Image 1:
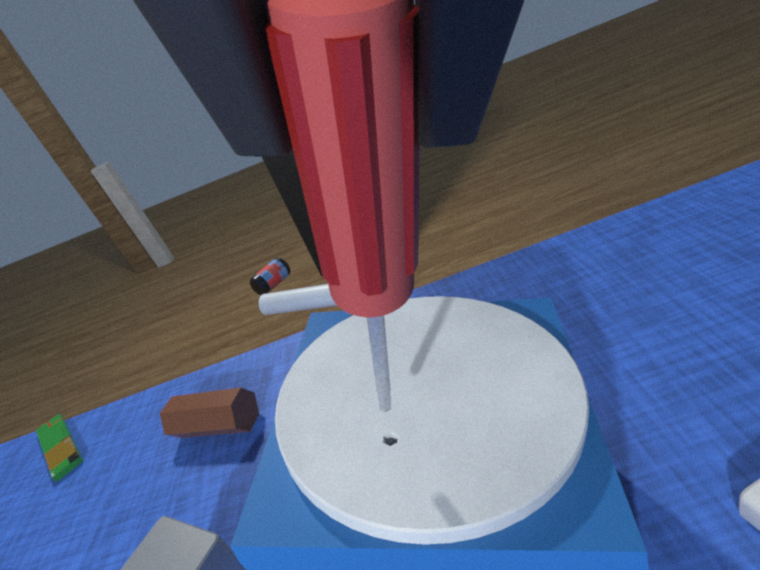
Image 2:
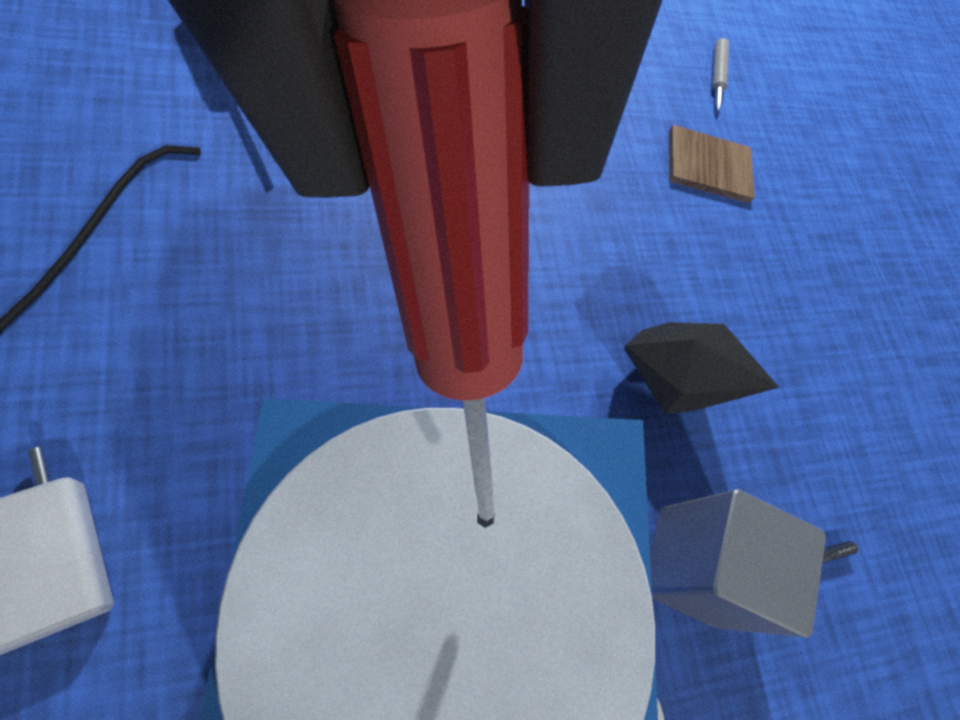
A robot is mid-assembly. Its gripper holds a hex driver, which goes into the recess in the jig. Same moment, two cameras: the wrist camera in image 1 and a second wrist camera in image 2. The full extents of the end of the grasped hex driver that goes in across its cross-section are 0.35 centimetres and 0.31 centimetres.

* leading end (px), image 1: (385, 406)
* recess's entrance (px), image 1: (390, 438)
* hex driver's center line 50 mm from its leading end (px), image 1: (372, 287)
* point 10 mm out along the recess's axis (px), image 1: (385, 414)
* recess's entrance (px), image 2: (485, 518)
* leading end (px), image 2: (486, 513)
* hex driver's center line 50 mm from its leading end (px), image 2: (469, 363)
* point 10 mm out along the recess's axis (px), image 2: (487, 512)
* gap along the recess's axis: 12.4 mm
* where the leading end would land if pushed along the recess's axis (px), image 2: (484, 520)
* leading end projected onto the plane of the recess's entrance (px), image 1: (391, 437)
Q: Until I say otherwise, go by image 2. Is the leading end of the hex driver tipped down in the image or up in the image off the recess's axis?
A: down
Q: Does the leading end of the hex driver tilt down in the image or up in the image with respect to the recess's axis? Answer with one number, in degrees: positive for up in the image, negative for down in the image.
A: -18
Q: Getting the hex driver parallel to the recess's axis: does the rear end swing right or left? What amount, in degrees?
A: right, 5°
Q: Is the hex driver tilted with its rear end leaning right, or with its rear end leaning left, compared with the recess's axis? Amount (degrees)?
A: left, 5°
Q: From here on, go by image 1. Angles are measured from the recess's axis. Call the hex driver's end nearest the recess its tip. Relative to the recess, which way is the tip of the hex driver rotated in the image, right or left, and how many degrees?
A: Left, 2 degrees
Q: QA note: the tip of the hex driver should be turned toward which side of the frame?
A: Right
